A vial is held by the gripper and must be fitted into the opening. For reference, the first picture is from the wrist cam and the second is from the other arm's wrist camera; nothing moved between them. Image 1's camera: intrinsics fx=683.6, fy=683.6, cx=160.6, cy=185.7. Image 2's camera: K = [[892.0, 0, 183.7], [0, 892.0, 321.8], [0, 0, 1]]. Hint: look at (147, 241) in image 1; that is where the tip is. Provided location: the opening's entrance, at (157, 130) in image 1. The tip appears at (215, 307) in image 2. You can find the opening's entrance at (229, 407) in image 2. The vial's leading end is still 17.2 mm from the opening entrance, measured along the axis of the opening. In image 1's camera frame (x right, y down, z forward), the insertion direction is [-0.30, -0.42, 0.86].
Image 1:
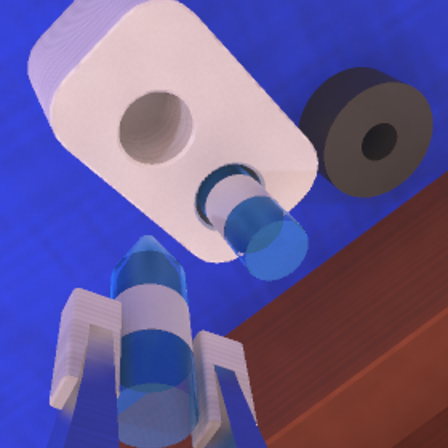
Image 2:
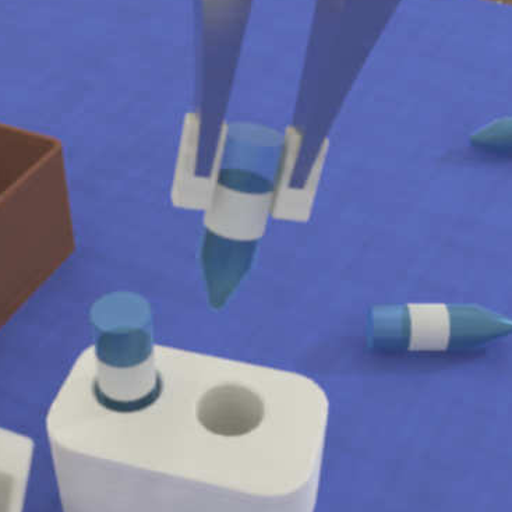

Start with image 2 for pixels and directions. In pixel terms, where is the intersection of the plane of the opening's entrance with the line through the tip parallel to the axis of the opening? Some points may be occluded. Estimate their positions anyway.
(215, 352)

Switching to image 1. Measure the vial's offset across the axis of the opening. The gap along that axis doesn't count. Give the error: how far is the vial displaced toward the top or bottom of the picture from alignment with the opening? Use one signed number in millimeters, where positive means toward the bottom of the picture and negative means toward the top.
+20.3 mm

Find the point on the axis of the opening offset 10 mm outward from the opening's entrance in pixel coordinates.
(170, 145)

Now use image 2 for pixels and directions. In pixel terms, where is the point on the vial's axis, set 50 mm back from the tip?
(253, 136)

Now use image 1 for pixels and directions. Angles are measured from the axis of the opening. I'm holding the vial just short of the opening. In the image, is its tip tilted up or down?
Up

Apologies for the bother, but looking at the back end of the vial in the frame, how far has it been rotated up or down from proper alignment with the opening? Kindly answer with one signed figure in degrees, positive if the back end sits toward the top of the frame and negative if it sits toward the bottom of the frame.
-5°

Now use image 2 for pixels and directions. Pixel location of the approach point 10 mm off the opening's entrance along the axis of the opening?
(230, 382)

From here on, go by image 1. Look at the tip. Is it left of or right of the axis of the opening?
left

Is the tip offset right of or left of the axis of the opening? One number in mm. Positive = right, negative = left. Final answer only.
-7.7

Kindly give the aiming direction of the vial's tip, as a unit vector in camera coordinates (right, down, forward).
[-0.03, -0.51, 0.86]

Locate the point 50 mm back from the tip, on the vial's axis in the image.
(151, 413)

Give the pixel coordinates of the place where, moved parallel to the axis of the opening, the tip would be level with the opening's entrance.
(128, 208)

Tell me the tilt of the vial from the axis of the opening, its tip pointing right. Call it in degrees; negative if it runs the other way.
15
